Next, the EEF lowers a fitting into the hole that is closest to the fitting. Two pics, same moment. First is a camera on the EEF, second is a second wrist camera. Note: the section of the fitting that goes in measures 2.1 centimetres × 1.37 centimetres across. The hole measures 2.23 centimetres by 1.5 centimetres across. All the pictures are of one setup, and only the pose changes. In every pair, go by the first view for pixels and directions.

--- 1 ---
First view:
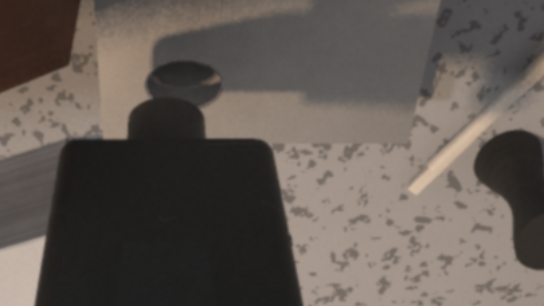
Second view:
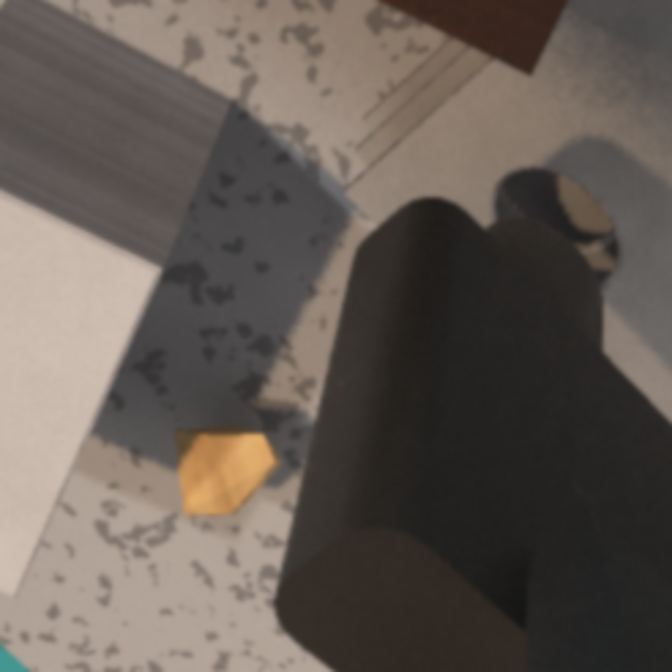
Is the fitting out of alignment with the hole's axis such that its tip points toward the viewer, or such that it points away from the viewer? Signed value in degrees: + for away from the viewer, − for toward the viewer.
0
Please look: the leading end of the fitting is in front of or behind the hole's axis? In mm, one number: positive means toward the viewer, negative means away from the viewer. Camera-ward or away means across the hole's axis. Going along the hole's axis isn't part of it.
2.6
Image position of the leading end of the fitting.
(166, 118)
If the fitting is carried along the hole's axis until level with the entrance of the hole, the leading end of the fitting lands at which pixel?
(165, 78)
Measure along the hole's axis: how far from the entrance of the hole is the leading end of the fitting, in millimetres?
23.9 mm

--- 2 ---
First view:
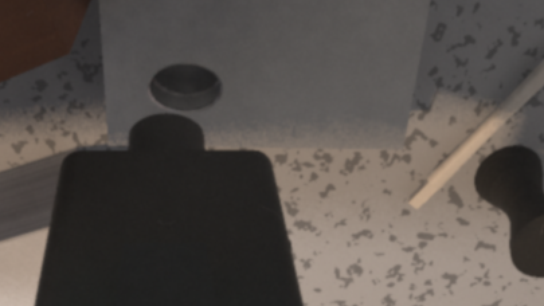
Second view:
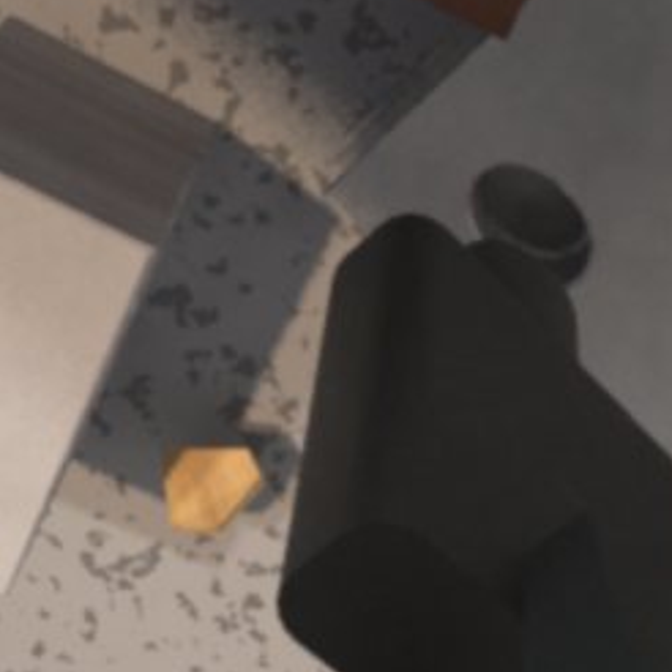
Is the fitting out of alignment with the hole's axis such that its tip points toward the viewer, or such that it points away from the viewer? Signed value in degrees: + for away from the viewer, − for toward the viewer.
-1
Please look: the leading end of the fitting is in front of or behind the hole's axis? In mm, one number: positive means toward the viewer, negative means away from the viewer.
0.1
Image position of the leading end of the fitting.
(166, 135)
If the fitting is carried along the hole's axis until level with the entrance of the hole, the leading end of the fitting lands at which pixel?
(171, 87)
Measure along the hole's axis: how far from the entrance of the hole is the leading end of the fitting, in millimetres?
34.8 mm

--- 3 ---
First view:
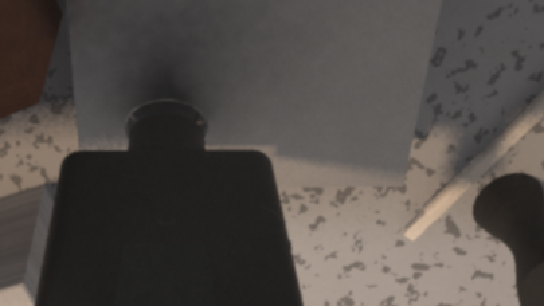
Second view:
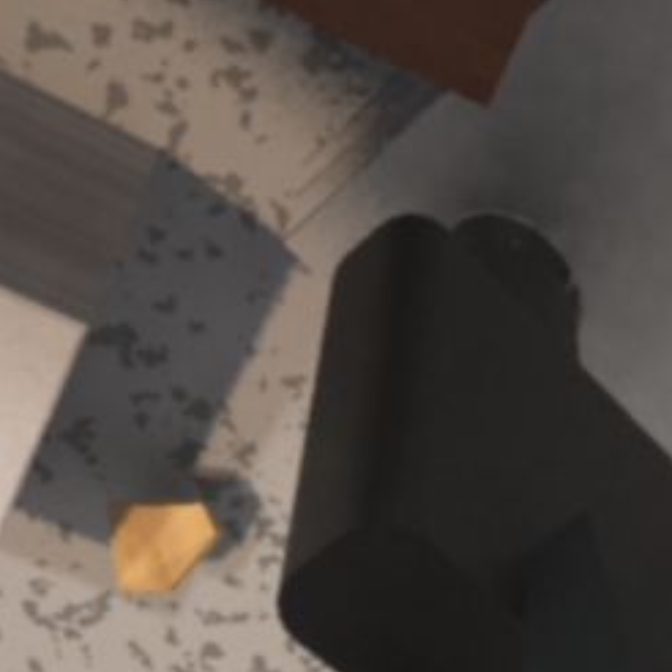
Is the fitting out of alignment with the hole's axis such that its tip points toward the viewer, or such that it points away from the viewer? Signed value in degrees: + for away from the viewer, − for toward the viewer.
0
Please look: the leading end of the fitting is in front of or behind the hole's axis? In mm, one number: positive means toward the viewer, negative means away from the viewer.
0.0
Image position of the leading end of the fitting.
(166, 135)
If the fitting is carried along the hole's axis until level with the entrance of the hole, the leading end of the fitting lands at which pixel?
(166, 127)
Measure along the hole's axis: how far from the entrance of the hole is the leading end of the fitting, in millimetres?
4.9 mm

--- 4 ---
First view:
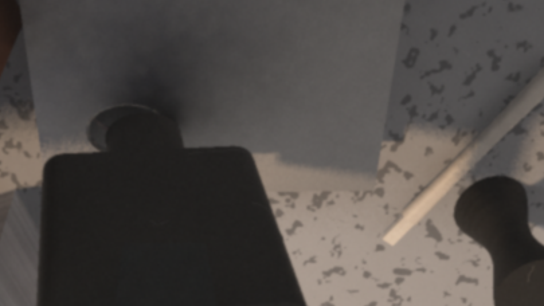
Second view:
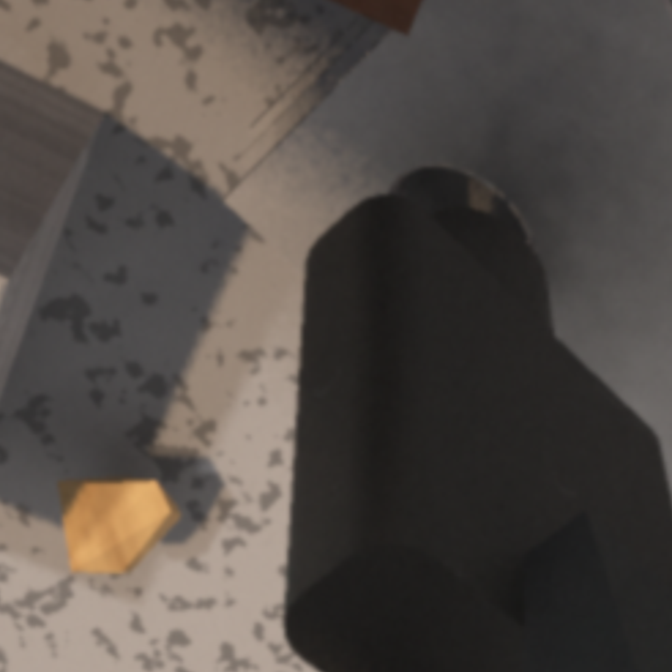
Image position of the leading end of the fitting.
(143, 134)
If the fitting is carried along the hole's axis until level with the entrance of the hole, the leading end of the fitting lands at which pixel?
(143, 132)
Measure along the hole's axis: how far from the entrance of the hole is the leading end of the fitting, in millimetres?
1.2 mm

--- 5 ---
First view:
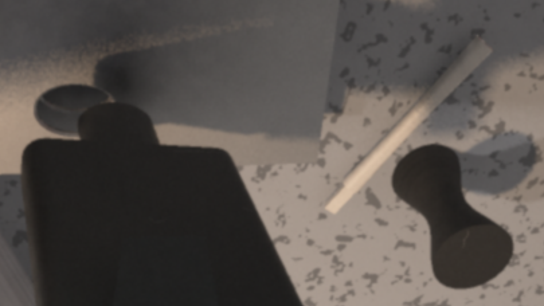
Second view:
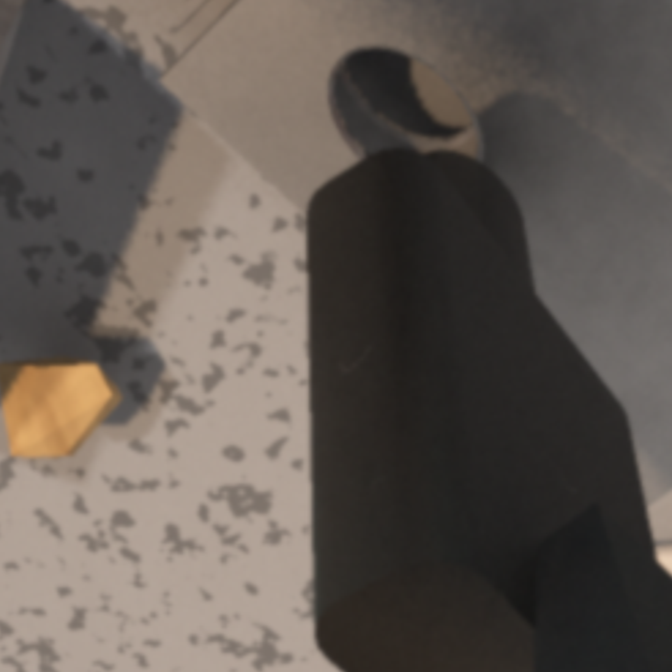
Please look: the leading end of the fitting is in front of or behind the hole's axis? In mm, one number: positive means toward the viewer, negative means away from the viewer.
1.0
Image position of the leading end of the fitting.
(114, 124)
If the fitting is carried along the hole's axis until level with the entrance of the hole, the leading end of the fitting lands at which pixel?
(114, 108)
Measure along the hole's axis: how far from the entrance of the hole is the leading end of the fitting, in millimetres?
9.0 mm
